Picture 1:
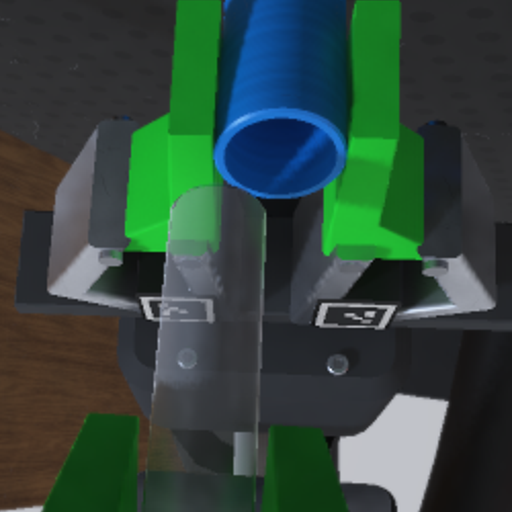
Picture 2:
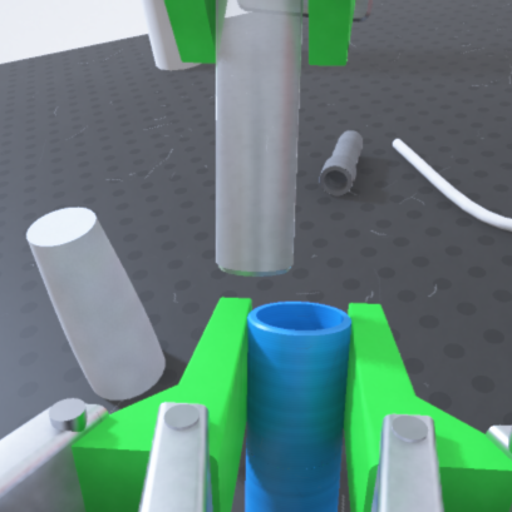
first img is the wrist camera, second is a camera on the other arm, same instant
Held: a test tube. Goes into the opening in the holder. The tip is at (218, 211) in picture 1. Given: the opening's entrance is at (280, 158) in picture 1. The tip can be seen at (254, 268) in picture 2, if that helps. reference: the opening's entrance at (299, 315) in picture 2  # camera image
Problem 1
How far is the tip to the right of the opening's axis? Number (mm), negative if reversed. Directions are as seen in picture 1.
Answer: -9
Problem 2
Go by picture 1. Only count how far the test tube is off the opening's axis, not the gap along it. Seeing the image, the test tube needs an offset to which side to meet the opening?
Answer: The right
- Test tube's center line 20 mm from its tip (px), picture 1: (210, 333)
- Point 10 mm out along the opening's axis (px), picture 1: (278, 214)
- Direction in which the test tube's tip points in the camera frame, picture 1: [0.08, -0.91, 0.40]
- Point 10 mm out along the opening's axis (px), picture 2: (301, 263)
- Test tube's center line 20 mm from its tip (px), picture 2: (256, 154)
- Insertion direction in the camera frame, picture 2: [-0.03, 0.96, 0.28]
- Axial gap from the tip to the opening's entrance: 9 mm
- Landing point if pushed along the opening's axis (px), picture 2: (253, 315)
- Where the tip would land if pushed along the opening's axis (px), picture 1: (221, 161)
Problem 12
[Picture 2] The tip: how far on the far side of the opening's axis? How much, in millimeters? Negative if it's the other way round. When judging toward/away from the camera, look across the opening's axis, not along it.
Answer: -1
